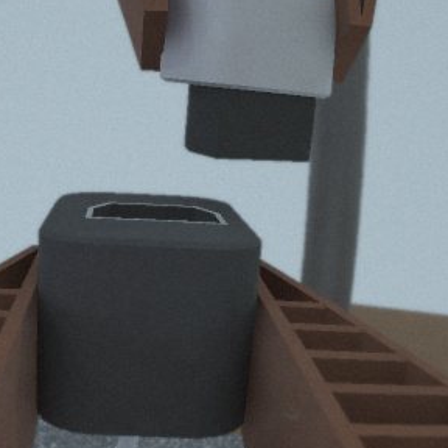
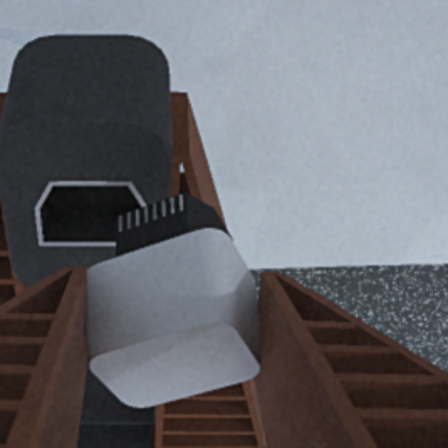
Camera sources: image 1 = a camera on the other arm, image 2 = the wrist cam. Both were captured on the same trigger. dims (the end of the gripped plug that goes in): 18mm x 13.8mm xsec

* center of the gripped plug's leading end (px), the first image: [239, 154]
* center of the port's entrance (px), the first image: [154, 212]
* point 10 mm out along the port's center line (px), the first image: [157, 147]
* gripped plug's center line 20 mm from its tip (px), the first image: [250, 30]
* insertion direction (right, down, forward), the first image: [-0.04, 0.94, 0.33]
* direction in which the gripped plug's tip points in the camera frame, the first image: [-0.06, 0.93, 0.36]
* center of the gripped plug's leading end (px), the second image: [167, 228]
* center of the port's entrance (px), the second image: [91, 214]
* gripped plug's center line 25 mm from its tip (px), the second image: [174, 351]
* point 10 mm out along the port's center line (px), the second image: [89, 254]
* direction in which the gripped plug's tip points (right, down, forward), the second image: [-0.03, -0.85, 0.53]
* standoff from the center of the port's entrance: 9.2 mm
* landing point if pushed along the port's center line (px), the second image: [166, 191]
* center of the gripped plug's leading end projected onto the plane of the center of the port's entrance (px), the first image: [235, 210]
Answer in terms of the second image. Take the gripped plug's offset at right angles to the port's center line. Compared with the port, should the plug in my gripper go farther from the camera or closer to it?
It should go farther from the camera.
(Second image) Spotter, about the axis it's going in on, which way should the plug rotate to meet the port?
Clockwise
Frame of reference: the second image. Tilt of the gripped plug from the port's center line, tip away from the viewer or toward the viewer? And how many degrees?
toward, 2°
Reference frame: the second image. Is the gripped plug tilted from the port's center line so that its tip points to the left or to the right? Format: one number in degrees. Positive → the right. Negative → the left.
-1
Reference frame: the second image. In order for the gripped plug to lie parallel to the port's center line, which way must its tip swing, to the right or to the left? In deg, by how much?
right, 1°
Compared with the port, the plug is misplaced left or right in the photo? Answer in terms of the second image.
Right
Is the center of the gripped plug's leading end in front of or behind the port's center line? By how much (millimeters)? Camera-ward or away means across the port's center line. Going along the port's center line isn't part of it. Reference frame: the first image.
behind, 7.2 mm
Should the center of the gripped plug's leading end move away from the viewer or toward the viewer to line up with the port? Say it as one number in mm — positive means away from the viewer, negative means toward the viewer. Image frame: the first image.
-7.2
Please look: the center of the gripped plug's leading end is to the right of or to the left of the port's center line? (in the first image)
right
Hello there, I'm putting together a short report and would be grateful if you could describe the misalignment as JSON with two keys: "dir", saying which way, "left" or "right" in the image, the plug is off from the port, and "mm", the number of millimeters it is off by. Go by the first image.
{"dir": "right", "mm": 12.7}
